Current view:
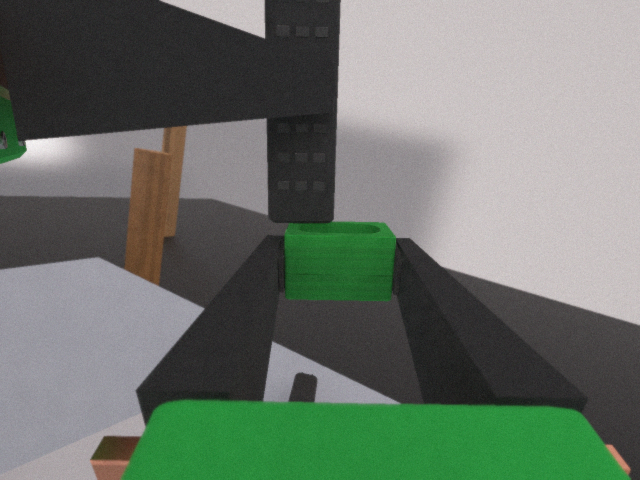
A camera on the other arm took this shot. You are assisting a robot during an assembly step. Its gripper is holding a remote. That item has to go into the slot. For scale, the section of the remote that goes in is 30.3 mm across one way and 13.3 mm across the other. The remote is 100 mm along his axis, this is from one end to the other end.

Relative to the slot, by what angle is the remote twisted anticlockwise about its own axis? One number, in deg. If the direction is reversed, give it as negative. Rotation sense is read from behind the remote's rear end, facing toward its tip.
3

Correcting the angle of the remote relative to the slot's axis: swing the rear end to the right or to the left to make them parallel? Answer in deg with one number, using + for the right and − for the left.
0

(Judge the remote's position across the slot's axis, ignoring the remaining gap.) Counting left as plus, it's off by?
17 mm

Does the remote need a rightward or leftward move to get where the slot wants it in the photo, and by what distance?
Rightward, 17 mm

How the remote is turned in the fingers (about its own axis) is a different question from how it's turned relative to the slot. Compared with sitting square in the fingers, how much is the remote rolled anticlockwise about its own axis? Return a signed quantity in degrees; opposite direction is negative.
-28

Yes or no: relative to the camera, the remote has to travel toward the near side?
Yes

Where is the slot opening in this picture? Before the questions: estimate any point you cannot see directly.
(338, 228)

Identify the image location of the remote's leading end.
(301, 220)

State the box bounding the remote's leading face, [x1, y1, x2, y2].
[271, 218, 330, 223]

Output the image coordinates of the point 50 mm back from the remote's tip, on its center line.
(302, 106)

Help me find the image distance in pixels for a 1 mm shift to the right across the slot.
2.3

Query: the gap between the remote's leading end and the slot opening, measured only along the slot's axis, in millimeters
0 mm

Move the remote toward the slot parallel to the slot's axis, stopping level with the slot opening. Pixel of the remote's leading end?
(301, 221)

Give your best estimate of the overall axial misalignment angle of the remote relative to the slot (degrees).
0°

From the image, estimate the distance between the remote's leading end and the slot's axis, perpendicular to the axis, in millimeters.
21 mm
